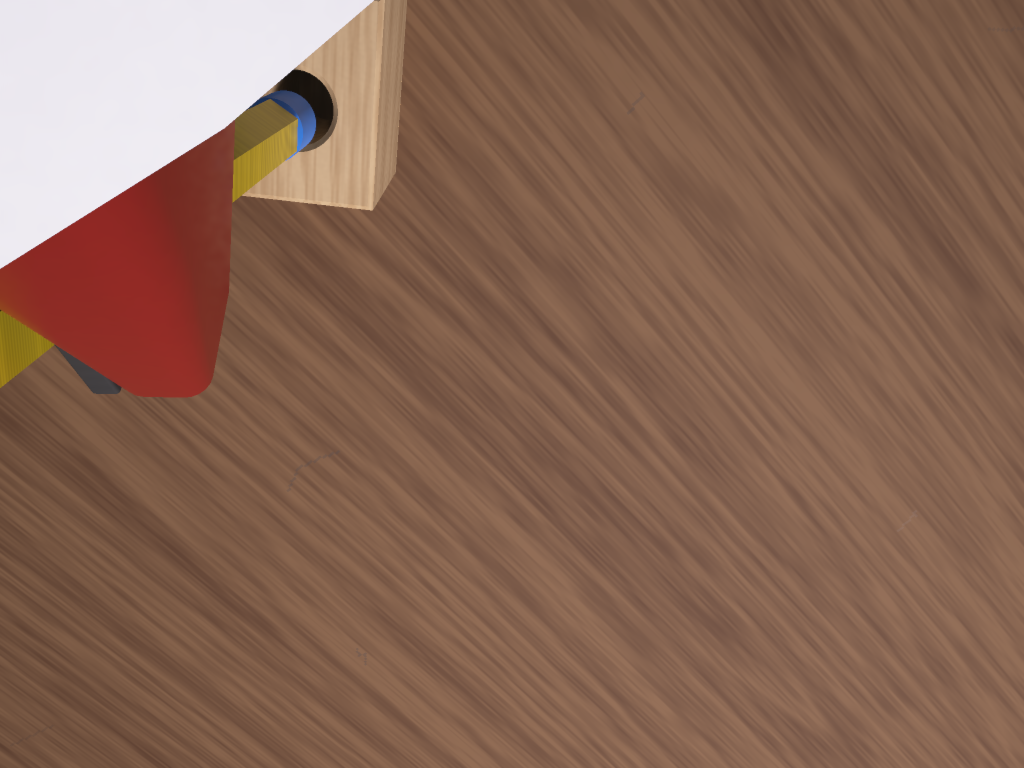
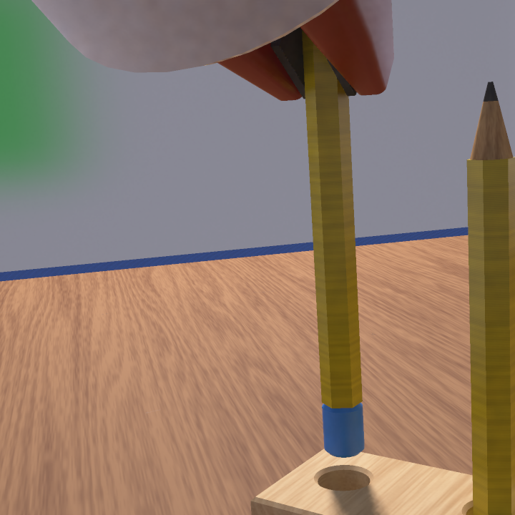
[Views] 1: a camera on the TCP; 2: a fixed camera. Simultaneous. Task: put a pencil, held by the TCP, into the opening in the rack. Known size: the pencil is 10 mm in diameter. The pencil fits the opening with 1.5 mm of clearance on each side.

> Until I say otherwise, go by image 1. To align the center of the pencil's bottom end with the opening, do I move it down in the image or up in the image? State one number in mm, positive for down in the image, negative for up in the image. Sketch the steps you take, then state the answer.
Leading end at (287, 120), opening at (295, 108)
Gap along the axis ≈ 6.5 mm
Pushed straight in, it lands at (295, 115)
Its miss has a component of 6.7 px down in the image
Scale that way ≈ 5.96 px/mm
Offset = 6.7 / 5.96 = 1.1 mm
So: -1.1
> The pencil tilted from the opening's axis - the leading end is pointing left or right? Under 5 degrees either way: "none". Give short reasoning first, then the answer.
Leading end at (287, 120)
30 mm back along its center line: (240, 149)
If it were straight, that would be at (240, 150)
The difference has a component of 0.6 px right
At about 7.21 px/mm, that's 0.6 / 7.21 = 0.1 mm
Its back end leans asin(0.1 / 30) = 0° that way
So: none
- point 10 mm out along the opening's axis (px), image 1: (282, 116)
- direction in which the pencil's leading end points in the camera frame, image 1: [0.00, -0.39, 0.92]
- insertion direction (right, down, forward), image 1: [0.00, -0.39, 0.92]
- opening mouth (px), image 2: (343, 477)
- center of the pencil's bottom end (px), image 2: (344, 451)
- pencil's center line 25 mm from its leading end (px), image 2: (339, 353)
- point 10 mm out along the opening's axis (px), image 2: (341, 439)
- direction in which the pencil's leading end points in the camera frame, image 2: [0.06, 0.98, 0.17]
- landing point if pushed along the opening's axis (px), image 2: (345, 475)
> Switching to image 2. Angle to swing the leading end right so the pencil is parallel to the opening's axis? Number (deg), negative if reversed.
0
